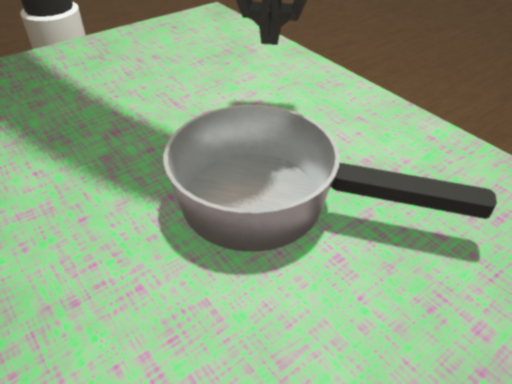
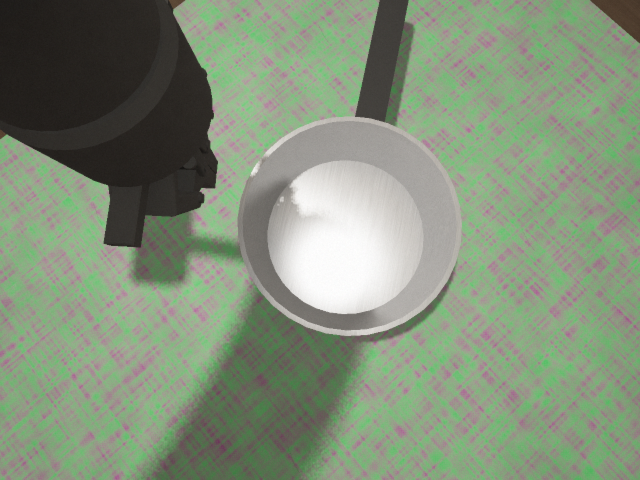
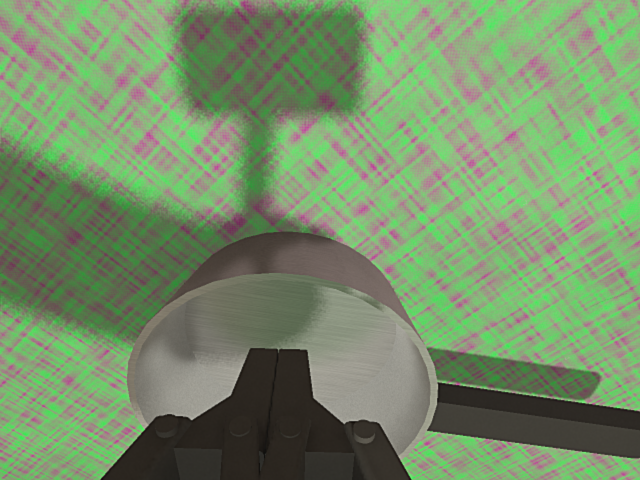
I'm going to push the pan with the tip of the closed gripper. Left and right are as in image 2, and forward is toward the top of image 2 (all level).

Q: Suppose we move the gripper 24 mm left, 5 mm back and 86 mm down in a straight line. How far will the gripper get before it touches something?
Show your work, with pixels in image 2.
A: Path of the gripper's tip: (196, 173) to (203, 218)
Height above the table: 122 mm to 36 mm
Nothing is in the way.
Answer: All the way
